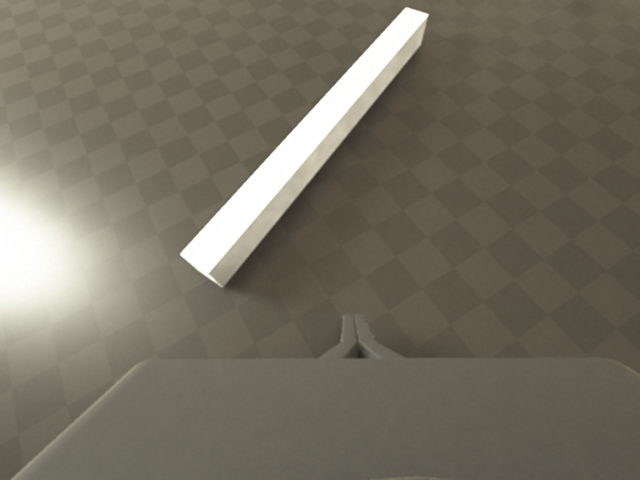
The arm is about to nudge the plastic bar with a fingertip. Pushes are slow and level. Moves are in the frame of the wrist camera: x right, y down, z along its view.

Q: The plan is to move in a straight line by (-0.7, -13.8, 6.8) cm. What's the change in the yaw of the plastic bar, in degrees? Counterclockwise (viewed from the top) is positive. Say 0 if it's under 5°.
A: 0

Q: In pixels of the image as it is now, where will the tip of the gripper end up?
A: (332, 101)

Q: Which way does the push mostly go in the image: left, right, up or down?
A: up

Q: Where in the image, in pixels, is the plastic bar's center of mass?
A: (330, 123)

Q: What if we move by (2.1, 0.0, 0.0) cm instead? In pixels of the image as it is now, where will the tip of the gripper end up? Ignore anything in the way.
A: (397, 329)
